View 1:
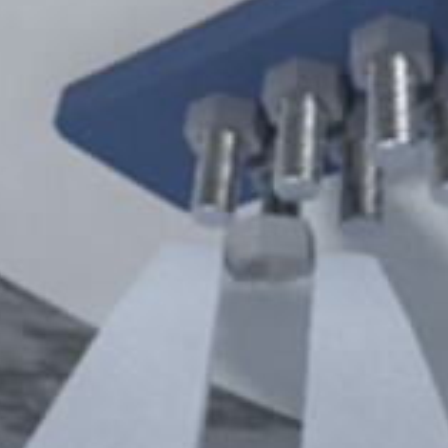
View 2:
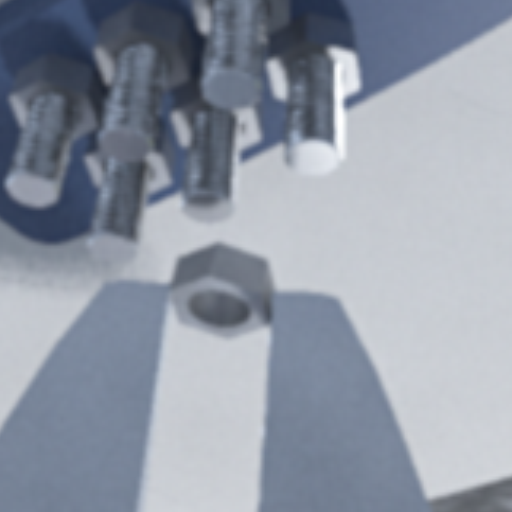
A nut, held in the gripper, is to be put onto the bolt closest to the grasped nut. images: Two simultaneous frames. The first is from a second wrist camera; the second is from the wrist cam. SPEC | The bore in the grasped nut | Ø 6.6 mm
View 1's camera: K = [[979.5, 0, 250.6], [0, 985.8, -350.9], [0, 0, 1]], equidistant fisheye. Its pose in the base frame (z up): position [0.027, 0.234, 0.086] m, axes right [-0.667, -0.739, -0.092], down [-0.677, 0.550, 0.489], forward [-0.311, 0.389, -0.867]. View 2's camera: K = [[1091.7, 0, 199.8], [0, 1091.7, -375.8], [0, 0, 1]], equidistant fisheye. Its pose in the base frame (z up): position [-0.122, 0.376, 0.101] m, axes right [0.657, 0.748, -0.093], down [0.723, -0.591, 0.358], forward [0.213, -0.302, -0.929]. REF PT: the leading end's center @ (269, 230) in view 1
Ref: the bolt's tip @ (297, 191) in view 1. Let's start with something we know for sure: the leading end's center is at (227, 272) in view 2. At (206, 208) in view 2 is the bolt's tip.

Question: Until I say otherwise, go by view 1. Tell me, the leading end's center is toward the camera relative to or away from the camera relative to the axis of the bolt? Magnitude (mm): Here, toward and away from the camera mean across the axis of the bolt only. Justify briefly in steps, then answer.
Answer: View 1: leading end at (269, 230), bolt at (297, 191)
View 2: leading end at (227, 272), bolt at (206, 208)
Let g be the gap along the axis, d the offset away from view 1's camera, and s the offset to the right in view 1
s ≈ -2.9 mm
In view 1 it looks 4.9 mm out along the axis: 0.87 g + 0.49 d + 0.01 s = 4.9
In view 2 it looks 6.8 mm out along the axis: 0.79 g - 0.62 d + 0.02 s = 6.8
Solving: g = 6.9 mm, d = -2.2 mm
Final answer: 2.2 mm toward
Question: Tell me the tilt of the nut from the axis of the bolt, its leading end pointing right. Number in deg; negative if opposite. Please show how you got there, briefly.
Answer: Leading end at (269, 230)
10 mm back along its center line: (271, 308)
If it were straight, that would be at (262, 306)
The difference has a component of 9.6 px right
At about 9.11 px/mm, that's 9.6 / 9.11 = 1.1 mm
Its rear end leans asin(1.1 / 10) = 6° that way, so its leading end points left
Final answer: -6
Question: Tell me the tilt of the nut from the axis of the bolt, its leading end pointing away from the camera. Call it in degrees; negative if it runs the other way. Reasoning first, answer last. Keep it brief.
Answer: If it were straight, the nut would be seen about 63° from end-on
It's seen about 67° from end-on
Its rear end leans 67 - 63 = 4° away from the camera, so its leading end points toward the camera
Final answer: -4
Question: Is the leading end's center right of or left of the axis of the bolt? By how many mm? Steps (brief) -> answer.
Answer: Leading end at (269, 230), bolt at (297, 191)
Gap along the axis ≈ 6.9 mm
Pushed straight on, it lands at (274, 180)
Its miss has a component of 23.7 px left
Scale that way ≈ 8.3 px/mm
Offset = 23.7 / 8.3 = 2.9 mm
Final answer: 2.9 mm left
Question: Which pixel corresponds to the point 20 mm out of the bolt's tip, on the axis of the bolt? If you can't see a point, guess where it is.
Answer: (285, 339)
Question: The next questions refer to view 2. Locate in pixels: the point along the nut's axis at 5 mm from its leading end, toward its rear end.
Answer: (218, 308)
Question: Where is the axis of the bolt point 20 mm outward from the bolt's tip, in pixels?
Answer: (188, 362)
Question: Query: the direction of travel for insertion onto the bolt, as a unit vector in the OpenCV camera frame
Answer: [0.09, -0.36, 0.93]
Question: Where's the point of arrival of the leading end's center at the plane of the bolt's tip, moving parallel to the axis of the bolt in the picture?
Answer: (232, 223)
